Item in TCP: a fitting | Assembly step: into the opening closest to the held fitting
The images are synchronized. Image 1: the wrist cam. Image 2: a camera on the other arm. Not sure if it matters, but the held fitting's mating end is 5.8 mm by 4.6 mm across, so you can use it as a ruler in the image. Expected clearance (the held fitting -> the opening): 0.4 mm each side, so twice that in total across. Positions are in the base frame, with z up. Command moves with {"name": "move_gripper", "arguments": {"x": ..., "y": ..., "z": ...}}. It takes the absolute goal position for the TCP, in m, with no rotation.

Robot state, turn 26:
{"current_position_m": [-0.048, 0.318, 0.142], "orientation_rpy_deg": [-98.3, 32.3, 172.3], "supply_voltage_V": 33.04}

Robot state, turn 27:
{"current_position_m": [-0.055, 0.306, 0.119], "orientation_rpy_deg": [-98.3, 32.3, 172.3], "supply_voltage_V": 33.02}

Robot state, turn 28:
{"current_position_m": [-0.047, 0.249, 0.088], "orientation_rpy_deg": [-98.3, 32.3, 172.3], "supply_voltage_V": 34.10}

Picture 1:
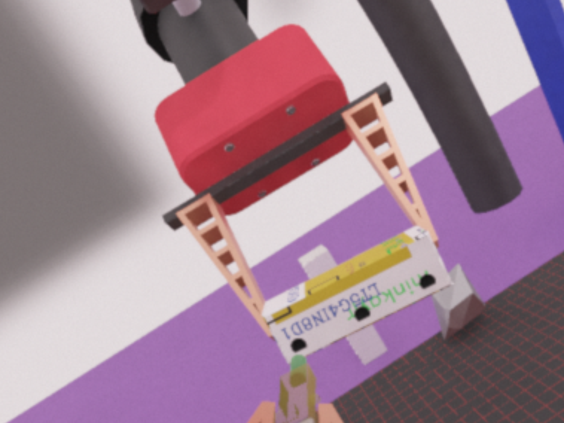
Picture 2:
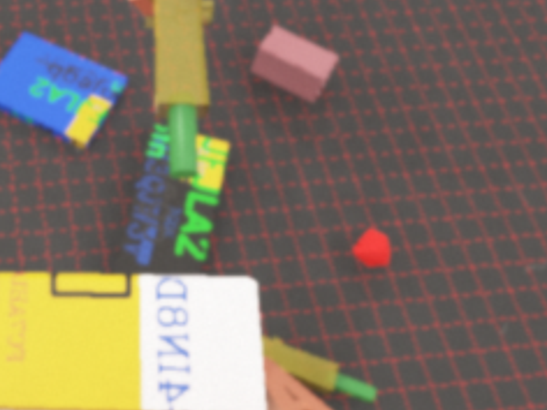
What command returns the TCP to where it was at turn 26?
{"name": "move_gripper", "arguments": {"x": -0.048, "y": 0.318, "z": 0.142}}
